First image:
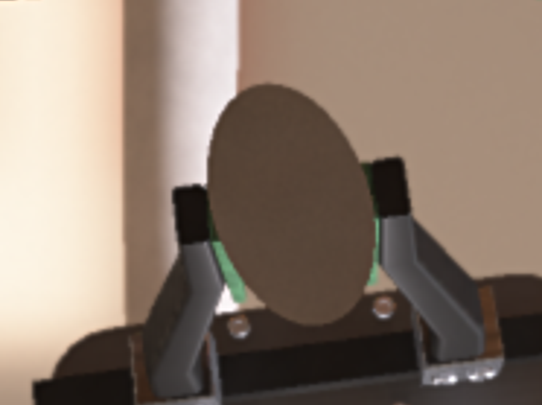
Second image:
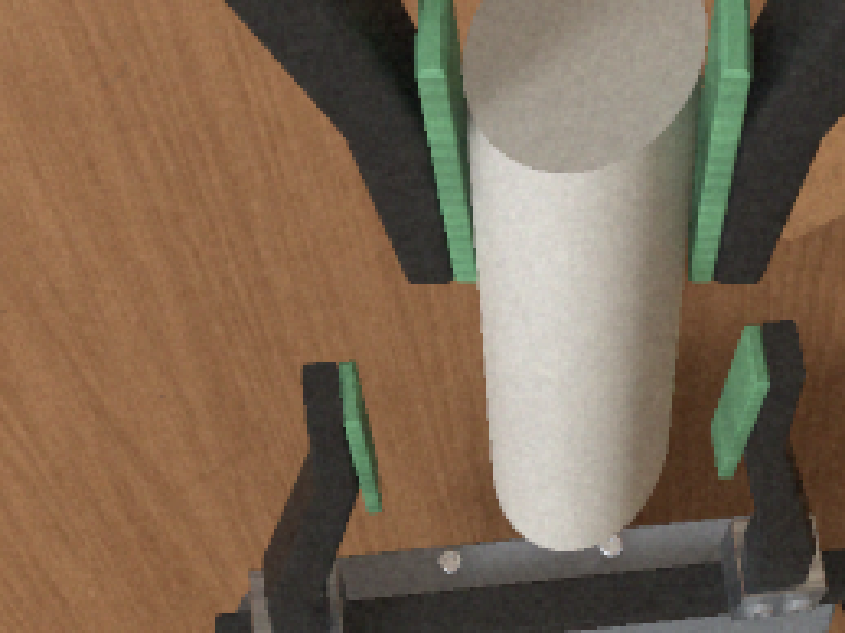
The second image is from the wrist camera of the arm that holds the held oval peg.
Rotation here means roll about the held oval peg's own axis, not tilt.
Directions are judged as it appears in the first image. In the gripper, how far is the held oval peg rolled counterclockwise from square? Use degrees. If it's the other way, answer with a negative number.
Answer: 11

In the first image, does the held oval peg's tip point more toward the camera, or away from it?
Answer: toward

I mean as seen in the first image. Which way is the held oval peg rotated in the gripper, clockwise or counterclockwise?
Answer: counterclockwise

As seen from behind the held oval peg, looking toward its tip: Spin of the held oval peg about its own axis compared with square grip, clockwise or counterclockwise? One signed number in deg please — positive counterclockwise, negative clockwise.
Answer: -11
